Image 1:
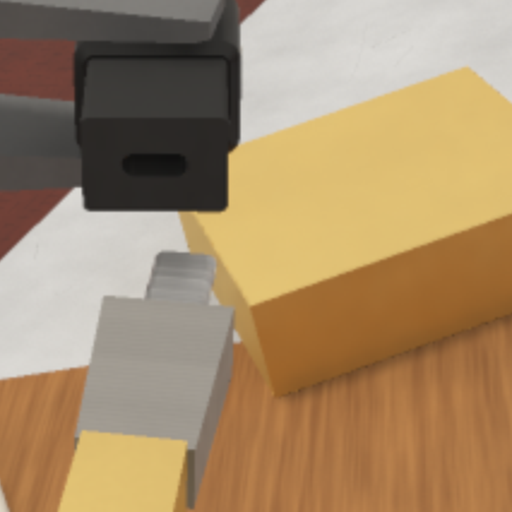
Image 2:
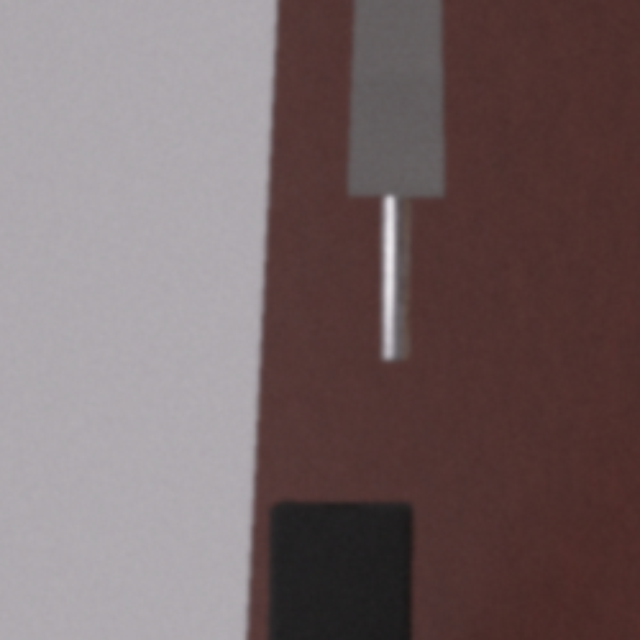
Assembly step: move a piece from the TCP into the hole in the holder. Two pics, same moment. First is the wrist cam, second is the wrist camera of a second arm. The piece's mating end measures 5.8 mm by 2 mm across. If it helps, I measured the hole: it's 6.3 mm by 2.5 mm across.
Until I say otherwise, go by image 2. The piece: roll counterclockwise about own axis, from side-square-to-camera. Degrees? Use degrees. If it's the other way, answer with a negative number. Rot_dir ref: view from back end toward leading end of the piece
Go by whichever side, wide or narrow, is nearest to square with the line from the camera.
-0.9

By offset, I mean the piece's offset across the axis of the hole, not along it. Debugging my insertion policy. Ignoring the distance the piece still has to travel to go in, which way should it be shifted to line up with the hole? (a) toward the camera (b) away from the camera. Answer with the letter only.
a

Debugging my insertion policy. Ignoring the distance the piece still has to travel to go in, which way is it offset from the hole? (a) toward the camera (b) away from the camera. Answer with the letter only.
b

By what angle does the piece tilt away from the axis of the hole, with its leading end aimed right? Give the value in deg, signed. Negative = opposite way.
+0.2

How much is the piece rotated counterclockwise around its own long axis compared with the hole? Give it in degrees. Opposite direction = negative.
-0.9

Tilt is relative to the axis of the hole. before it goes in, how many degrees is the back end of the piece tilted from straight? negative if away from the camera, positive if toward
+7.2°

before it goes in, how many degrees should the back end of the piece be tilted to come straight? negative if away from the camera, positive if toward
-7.2°

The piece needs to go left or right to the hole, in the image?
Left

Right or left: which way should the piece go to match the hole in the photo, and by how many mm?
Left, 3.8 mm
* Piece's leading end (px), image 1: (186, 261)
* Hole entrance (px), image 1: (154, 165)
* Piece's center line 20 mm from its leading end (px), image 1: (154, 390)
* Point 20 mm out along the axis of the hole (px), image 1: (150, 279)
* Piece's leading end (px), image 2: (395, 356)
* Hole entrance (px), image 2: (343, 505)
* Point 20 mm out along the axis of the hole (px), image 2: (345, 232)
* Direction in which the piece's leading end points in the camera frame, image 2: [-0.01, 0.98, 0.21]
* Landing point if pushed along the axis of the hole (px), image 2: (394, 504)
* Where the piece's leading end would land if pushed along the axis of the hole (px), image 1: (186, 199)

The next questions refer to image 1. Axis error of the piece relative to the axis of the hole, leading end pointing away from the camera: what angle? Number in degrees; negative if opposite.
0.0
